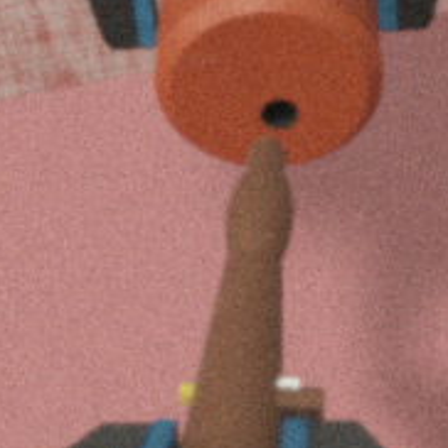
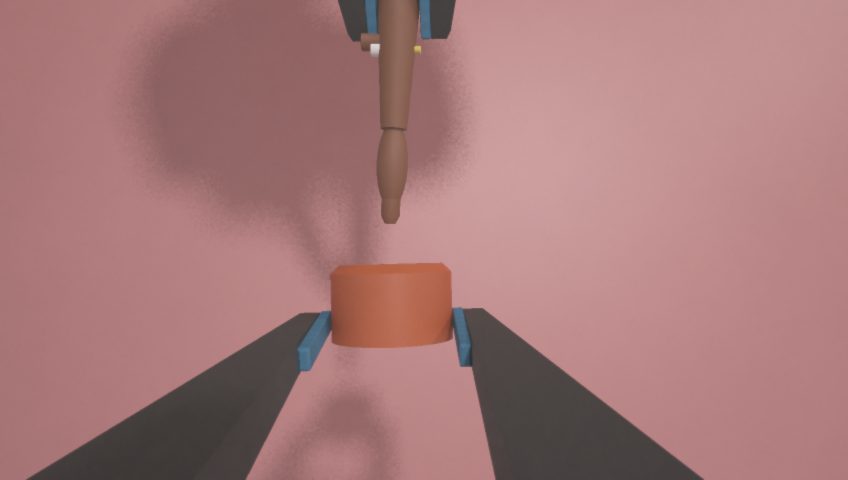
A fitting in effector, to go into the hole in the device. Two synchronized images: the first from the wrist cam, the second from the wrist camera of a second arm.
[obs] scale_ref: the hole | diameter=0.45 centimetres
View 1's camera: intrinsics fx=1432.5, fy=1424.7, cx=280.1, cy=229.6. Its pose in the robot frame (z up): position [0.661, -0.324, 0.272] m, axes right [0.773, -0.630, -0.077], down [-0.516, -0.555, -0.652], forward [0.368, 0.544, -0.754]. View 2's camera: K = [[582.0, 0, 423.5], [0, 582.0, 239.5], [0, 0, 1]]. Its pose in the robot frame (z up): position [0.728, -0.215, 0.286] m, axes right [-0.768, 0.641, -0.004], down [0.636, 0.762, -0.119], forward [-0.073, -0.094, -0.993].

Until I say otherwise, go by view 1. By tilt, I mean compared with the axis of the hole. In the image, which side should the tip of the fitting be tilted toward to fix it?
Left
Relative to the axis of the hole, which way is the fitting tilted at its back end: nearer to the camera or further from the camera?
nearer
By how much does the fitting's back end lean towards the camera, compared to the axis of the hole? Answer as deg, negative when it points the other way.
4
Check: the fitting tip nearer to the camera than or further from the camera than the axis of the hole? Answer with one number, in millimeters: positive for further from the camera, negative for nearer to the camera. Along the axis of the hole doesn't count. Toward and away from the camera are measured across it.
-3.0
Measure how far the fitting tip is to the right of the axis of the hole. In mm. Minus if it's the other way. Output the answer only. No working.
-1.2
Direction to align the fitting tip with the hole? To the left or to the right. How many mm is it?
right, 1.2 mm
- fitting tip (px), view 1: (269, 144)
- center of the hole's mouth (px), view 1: (279, 114)
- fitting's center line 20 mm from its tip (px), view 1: (253, 266)
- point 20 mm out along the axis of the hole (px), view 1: (281, 237)
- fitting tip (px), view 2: (390, 223)
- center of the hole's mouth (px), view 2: (387, 264)
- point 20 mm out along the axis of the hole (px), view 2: (385, 173)
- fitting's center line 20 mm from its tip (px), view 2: (393, 130)
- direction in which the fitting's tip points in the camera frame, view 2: [-0.04, 1.00, 0.04]
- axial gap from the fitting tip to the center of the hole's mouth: 8.7 mm
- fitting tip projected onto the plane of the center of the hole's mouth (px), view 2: (391, 264)
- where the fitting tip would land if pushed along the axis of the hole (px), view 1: (268, 94)
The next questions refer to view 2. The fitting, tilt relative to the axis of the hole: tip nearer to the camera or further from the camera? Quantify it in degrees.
further, 5°
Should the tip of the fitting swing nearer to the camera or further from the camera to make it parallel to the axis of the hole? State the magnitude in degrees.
nearer, 5°
